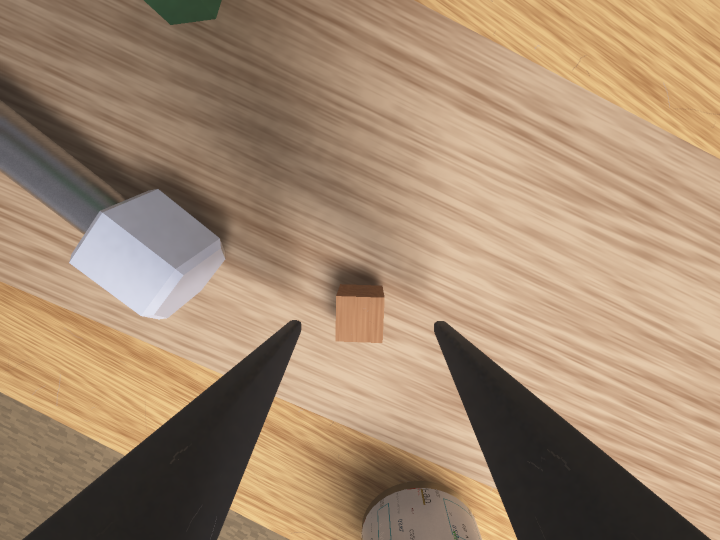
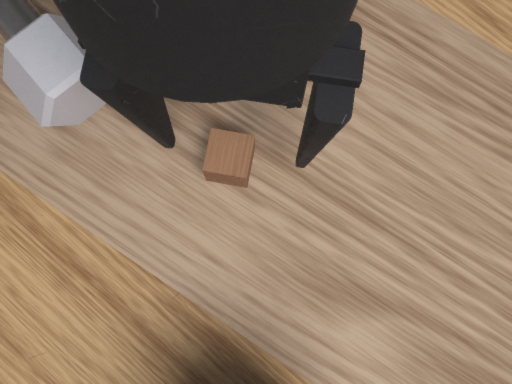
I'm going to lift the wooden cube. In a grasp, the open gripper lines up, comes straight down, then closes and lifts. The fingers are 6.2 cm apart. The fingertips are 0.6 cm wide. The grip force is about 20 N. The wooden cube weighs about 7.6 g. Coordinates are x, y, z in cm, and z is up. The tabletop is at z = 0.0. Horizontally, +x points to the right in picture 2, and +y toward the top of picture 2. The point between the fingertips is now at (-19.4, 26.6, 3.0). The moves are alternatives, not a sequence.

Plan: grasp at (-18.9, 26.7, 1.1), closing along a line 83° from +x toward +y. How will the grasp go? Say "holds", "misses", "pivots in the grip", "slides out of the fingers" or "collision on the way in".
holds

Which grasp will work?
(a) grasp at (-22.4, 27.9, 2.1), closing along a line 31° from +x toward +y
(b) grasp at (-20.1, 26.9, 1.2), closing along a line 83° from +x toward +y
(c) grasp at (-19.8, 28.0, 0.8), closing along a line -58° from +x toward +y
(b)

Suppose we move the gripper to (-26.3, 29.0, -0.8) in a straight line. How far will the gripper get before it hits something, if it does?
About 2.7 cm

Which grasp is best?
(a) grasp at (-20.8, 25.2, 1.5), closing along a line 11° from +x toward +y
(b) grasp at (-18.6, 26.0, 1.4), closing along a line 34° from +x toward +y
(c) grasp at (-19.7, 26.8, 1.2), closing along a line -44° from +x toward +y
(c)

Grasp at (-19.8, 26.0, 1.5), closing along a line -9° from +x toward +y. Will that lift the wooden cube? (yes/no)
yes

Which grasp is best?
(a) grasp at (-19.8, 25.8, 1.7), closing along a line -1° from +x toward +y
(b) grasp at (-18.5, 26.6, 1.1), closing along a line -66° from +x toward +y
(a)

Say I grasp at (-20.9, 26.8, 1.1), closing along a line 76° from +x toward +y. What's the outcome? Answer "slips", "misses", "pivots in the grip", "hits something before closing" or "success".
success
